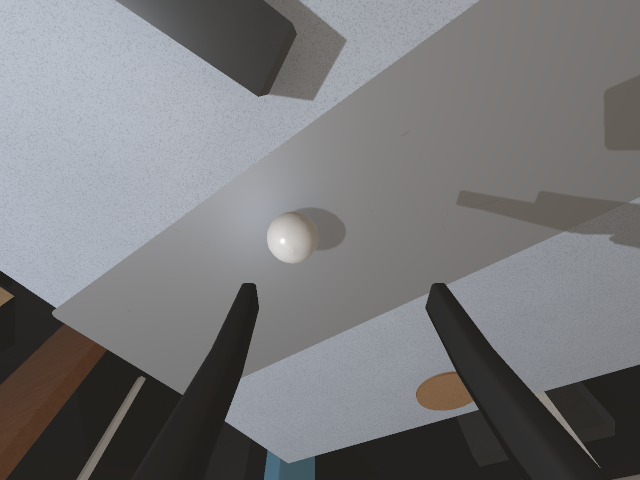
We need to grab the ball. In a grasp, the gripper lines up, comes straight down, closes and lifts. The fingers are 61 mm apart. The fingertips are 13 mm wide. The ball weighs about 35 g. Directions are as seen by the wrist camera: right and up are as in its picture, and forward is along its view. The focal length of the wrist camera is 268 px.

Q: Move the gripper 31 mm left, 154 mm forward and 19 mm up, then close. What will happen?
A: It's held firmly, and lifts cleanly.

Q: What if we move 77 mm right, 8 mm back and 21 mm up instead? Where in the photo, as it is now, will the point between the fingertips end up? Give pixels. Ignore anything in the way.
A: [582, 237]

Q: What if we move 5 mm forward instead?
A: [342, 293]

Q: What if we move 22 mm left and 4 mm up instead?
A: [280, 284]

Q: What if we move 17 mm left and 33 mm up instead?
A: [296, 204]

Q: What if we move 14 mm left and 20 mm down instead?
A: [305, 353]

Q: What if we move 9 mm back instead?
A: [345, 302]

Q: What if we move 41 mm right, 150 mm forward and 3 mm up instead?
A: [374, 258]
